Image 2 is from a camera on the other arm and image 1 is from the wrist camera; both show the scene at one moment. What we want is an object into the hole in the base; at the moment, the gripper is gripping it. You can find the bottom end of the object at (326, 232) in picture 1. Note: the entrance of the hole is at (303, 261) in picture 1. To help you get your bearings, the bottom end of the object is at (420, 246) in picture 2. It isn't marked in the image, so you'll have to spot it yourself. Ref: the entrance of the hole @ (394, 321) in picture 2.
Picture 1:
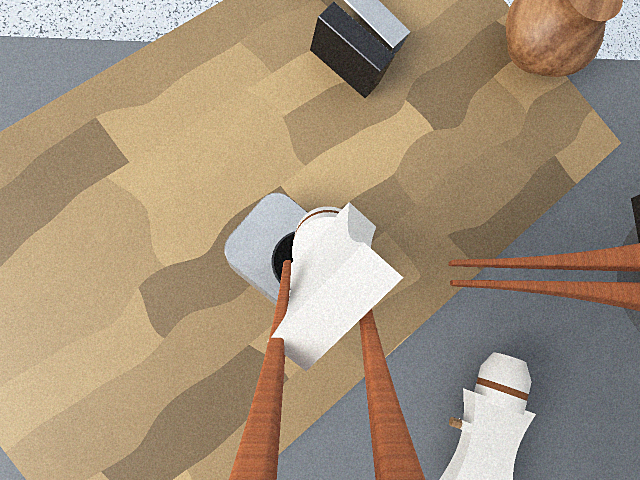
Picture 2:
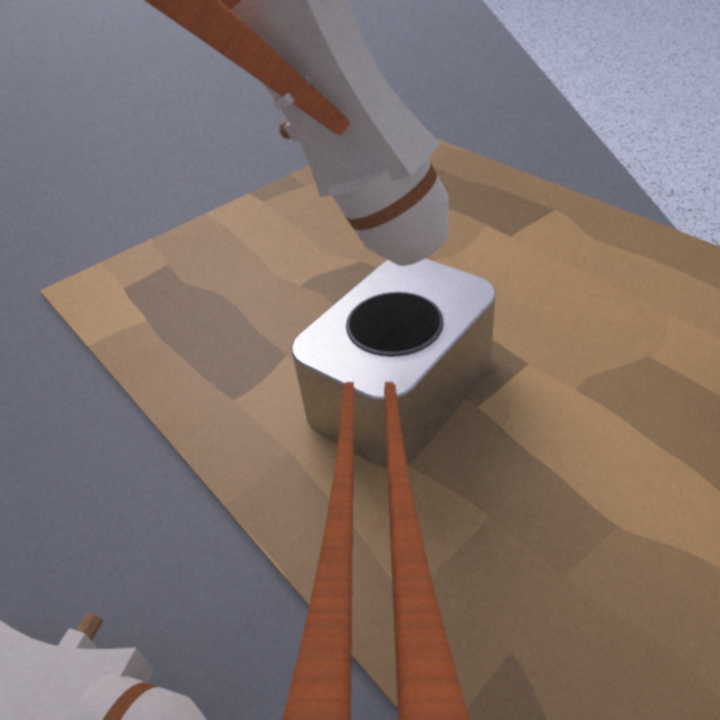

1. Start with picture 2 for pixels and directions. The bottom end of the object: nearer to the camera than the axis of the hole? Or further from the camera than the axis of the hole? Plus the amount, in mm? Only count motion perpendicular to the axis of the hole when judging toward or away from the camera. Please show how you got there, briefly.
Tip at (420, 246), hole at (394, 321)
Gap along the axis ≈ 36.5 mm
Pushed straight in, it lands at (423, 330)
Its miss has a component of 10.9 px nearer to the camera
Scale that way ≈ 1.75 px/mm
Offset = 10.9 / 1.75 = 6.2 mm
Answer: 6.2 mm nearer
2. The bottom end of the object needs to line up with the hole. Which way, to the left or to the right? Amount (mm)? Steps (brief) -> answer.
Tip at (420, 246), hole at (394, 321)
Gap along the axis ≈ 36.5 mm
Pushed straight in, it lands at (423, 330)
Its miss has a component of 28.8 px to the right
Scale that way ≈ 2.7 px/mm
Offset = 28.8 / 2.7 = 10.7 mm
Answer: 10.7 mm left
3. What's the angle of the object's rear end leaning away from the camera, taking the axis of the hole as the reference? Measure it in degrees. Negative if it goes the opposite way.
8
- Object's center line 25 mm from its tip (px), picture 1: (328, 247)
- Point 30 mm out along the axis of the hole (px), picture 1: (311, 254)
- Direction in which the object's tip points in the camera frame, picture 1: [0.00, -0.30, 0.95]
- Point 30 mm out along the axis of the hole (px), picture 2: (389, 254)
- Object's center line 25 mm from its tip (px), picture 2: (382, 182)
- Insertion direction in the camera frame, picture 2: [0.09, 0.72, 0.68]
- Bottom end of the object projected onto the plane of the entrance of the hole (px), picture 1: (315, 243)
